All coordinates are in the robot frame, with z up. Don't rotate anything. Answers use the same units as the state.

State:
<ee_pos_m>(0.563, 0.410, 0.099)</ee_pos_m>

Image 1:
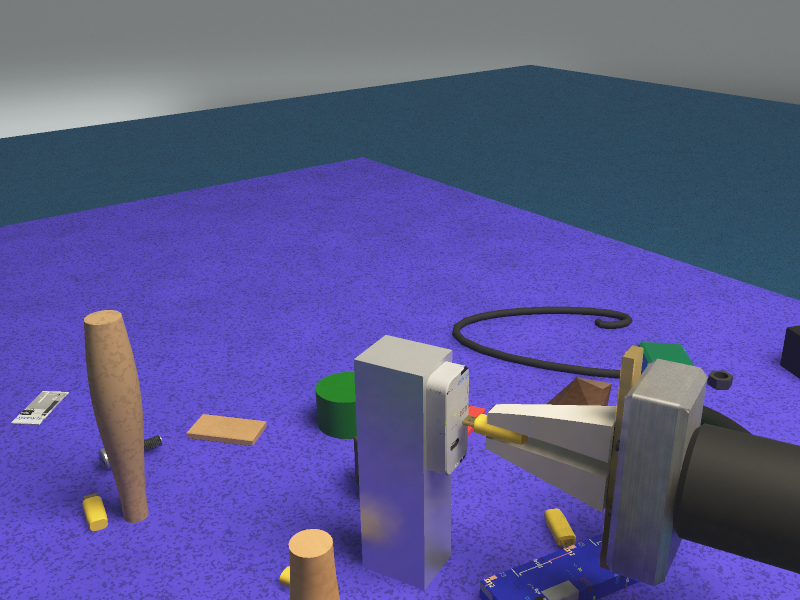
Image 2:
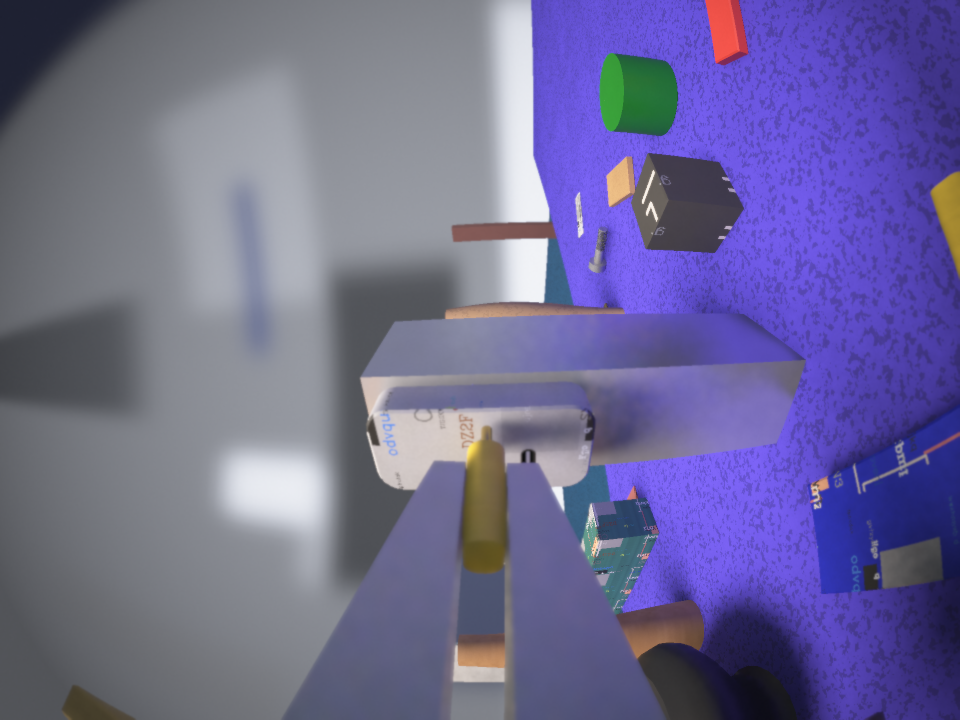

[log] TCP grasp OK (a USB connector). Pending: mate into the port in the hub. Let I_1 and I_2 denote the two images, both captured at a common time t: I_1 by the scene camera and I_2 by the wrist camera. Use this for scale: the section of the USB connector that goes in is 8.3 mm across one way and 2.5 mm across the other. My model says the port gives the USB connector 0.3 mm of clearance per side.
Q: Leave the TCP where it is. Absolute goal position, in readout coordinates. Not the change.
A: (0.563, 0.410, 0.099)
